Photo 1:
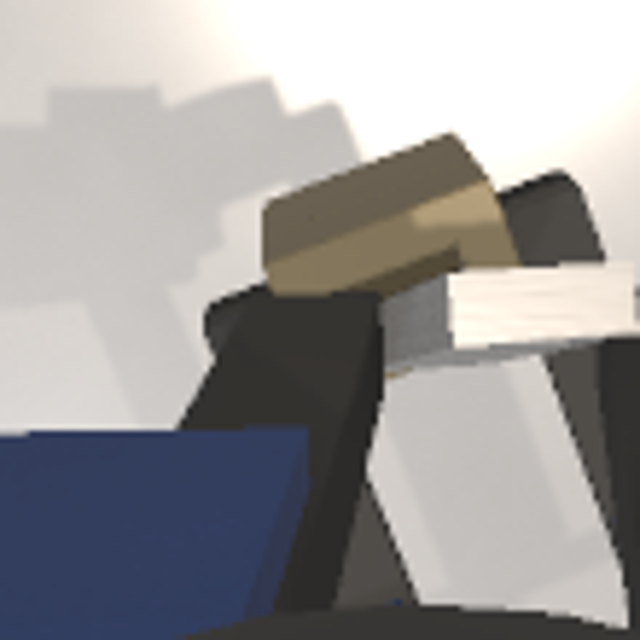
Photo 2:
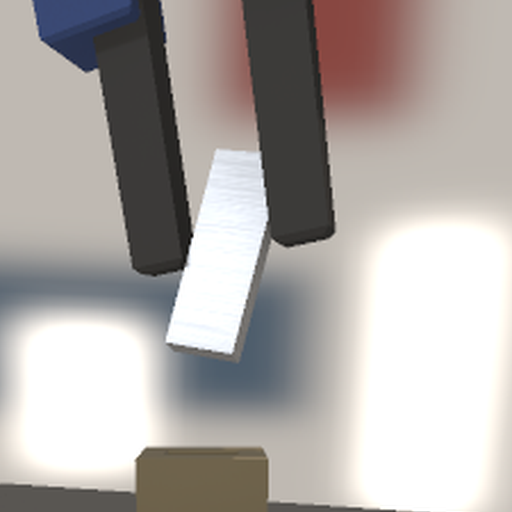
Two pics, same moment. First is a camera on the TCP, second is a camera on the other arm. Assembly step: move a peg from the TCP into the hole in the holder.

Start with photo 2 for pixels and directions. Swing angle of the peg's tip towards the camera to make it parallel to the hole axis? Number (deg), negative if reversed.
-14
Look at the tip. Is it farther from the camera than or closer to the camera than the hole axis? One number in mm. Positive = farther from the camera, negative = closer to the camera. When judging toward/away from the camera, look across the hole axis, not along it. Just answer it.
0.1
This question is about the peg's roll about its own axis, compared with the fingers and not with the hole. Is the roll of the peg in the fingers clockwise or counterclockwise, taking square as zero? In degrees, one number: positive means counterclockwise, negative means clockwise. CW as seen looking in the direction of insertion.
4
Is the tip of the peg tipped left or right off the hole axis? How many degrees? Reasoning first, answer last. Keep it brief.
Tip at (202, 352)
30 mm back along its center line: (233, 232)
If it were straight, that would be at (201, 217)
The difference has a component of 33.1 px right
At about 4.23 px/mm, that's 33.1 / 4.23 = 7.8 mm
Its back end leans asin(7.8 / 30) = 15° that way, so its tip points left
Final answer: Left, 15 degrees
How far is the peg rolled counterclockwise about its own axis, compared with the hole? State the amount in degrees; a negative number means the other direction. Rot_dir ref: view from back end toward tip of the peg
-19
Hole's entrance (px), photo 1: (404, 294)
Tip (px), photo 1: (419, 341)
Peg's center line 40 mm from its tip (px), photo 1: (518, 311)
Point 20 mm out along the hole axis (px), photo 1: (416, 333)
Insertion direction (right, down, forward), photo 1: [-0.13, -0.22, 0.97]
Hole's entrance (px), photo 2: (202, 452)
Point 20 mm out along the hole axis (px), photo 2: (202, 369)
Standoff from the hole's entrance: 24.0 mm
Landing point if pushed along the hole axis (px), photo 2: (202, 452)
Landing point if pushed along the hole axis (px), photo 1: (403, 293)
